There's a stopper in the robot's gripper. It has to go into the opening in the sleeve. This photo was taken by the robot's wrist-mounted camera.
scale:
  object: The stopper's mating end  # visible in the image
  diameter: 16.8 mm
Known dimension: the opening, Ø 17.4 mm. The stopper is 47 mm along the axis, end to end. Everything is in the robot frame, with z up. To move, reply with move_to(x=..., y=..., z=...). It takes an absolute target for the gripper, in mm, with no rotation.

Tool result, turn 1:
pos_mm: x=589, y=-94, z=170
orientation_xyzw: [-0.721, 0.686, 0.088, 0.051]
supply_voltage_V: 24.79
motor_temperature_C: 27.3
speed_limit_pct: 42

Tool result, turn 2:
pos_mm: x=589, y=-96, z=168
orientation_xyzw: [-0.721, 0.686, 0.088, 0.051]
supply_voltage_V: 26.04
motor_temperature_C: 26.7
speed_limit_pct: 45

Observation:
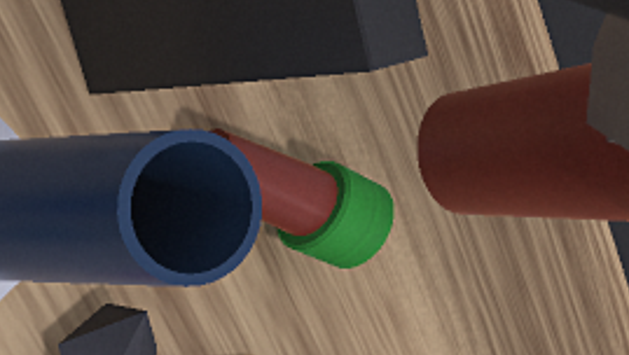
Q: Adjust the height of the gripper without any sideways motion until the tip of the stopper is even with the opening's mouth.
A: move_to(x=589, y=-96, z=120)
